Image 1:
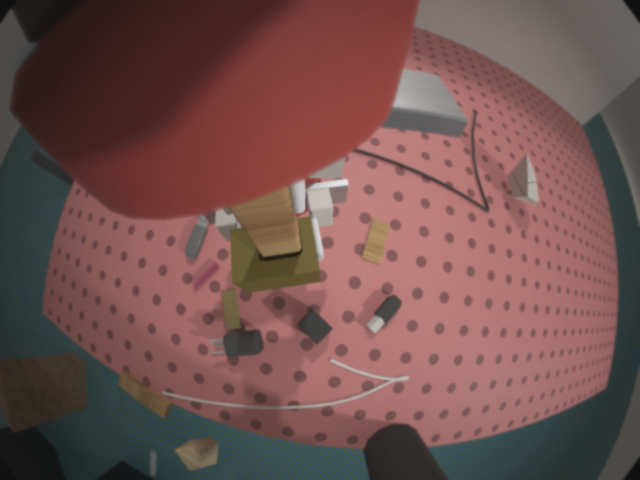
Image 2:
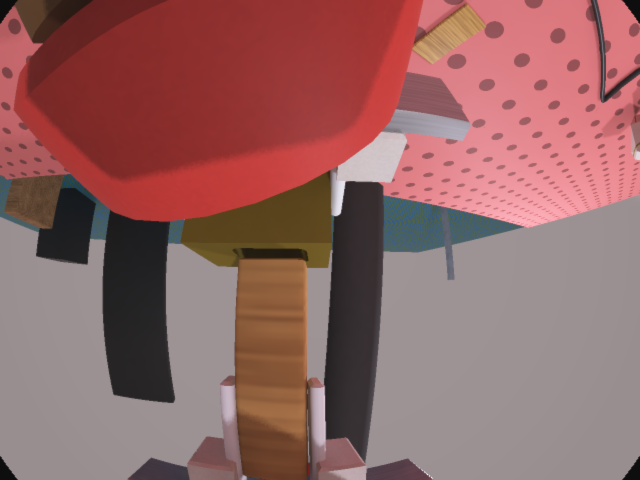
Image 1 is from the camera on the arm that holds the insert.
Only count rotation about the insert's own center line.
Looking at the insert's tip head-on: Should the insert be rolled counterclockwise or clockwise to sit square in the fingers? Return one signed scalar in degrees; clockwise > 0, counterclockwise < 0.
-9

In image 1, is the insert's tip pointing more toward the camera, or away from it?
away

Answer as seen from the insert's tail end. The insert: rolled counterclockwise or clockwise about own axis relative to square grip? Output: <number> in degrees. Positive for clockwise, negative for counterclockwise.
-9

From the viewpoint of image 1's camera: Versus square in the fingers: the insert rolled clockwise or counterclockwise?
counterclockwise

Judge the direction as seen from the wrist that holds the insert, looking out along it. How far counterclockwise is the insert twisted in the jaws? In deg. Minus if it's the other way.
9
